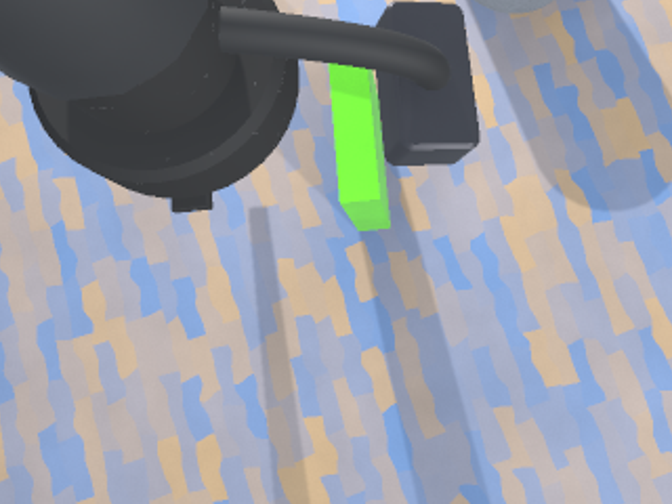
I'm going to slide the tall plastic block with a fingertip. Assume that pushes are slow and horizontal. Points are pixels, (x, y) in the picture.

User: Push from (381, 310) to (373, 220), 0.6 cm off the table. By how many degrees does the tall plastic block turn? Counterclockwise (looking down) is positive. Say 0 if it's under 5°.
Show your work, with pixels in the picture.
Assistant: In the picture, it goes mostly up.
The center of mass is at (361, 143). Projected to the push's height, it's at (367, 160).
The push's line passes through the center of mass.
Pushing up, through the center of mass, slides it with almost no turn.
Answer: 0
